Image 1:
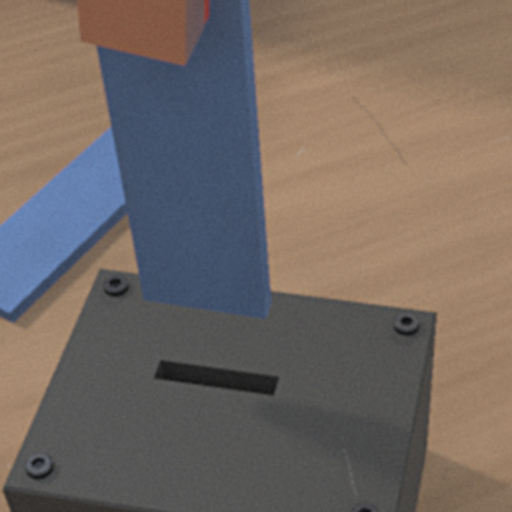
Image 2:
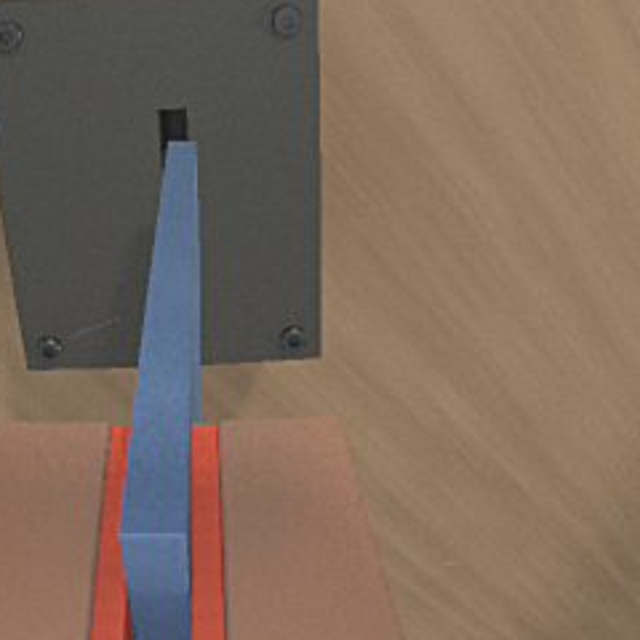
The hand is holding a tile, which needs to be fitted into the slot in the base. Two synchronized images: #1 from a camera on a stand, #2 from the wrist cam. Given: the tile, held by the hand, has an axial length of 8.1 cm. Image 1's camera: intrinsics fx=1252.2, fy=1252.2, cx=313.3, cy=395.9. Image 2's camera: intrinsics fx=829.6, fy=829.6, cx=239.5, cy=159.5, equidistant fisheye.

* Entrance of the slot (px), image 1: (216, 377)
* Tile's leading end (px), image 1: (207, 302)
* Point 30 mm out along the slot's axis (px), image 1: (201, 267)
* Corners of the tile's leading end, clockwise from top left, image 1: (150, 285), (271, 303), (266, 319), (143, 300)
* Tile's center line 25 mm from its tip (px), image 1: (194, 199)
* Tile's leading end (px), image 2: (184, 213)
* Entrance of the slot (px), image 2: (176, 175)
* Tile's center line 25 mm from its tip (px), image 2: (180, 288)
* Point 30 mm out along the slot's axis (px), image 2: (169, 246)
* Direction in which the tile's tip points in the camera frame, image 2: [-0.04, -0.32, 0.95]
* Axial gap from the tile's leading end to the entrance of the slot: 19.1 mm
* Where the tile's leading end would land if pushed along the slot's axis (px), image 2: (187, 172)
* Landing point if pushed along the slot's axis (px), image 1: (216, 369)

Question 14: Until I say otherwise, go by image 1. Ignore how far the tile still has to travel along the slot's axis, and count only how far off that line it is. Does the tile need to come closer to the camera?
Yes.

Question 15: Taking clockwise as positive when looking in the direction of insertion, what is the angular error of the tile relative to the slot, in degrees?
2°

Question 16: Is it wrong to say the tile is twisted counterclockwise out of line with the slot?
Yes

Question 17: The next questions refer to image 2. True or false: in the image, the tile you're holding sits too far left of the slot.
False

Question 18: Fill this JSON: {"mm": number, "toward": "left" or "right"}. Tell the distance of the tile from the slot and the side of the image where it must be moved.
{"mm": 1.8, "toward": "left"}
